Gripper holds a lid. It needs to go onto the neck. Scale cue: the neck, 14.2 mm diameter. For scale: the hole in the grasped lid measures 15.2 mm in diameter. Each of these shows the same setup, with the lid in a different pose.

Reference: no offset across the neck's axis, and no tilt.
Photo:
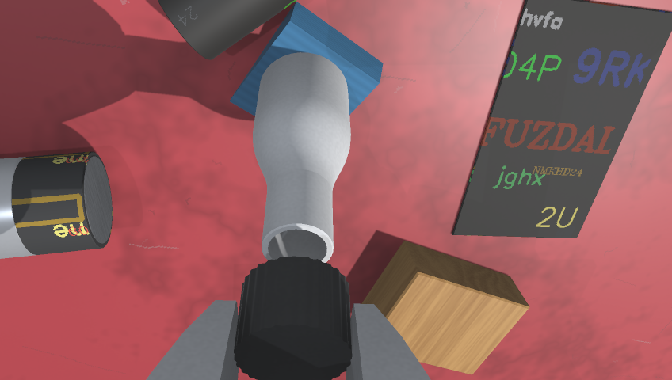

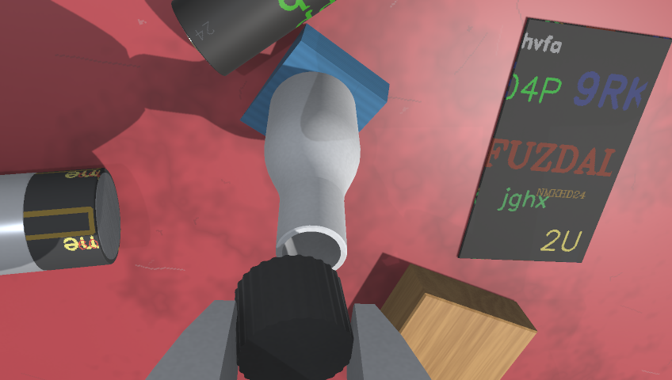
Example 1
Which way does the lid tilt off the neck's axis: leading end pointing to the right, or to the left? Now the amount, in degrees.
Left, 7.9°
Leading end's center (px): (288, 292)

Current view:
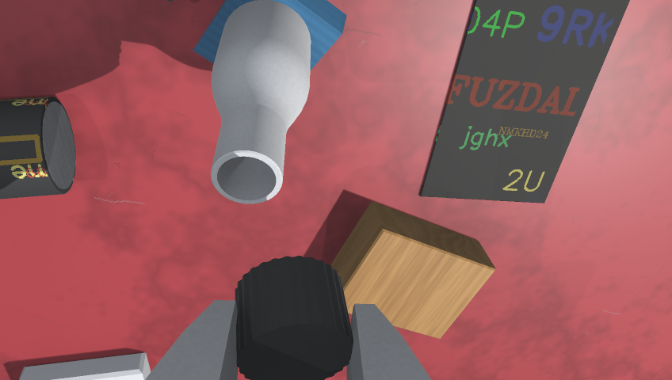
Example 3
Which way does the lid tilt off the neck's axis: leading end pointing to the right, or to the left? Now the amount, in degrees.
Left, 7.7°
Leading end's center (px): (289, 291)

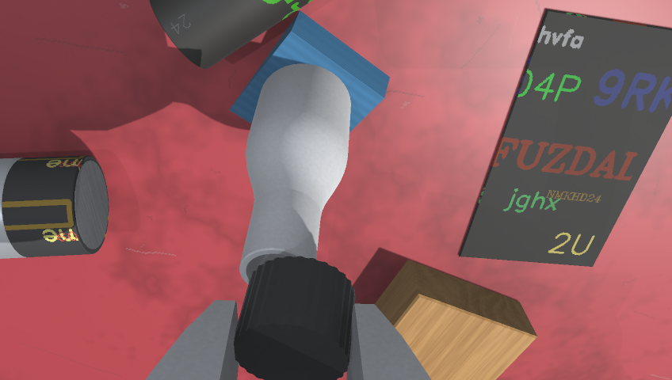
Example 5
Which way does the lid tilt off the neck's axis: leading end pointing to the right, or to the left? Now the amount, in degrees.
Right, 2.9°
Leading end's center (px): (302, 291)

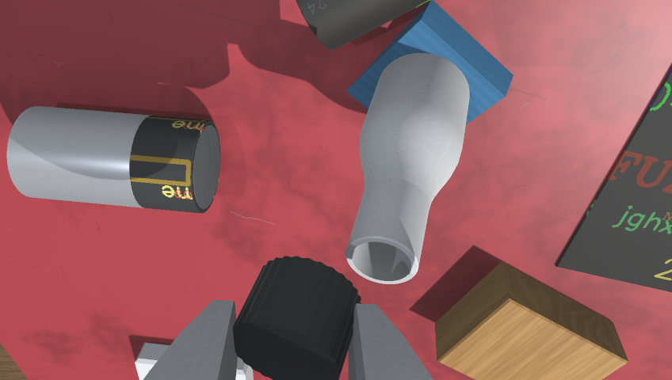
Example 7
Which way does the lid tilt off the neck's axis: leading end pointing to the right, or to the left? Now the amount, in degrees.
Right, 2.6°
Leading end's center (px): (310, 291)

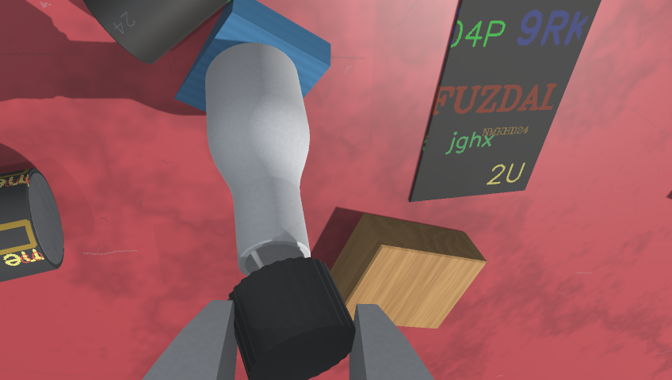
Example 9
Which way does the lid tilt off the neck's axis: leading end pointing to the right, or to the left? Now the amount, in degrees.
Left, 12.1°
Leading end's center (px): (279, 290)

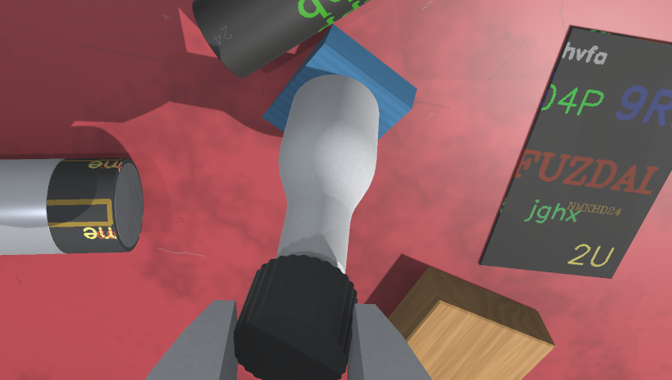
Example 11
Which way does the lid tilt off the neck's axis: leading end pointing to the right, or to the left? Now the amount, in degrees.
Right, 4.5°
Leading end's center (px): (305, 293)

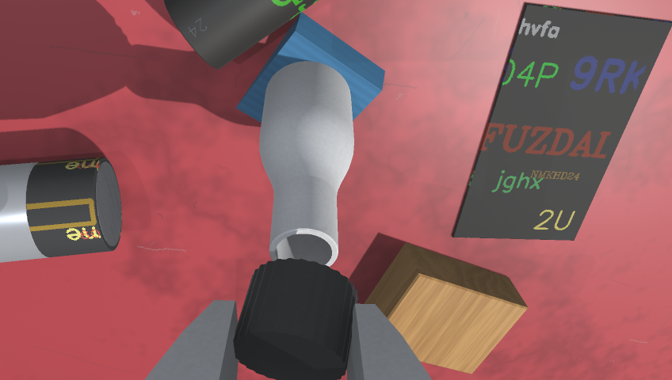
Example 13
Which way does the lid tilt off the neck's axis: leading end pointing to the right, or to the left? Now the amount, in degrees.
Right, 10.1°
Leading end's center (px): (304, 289)
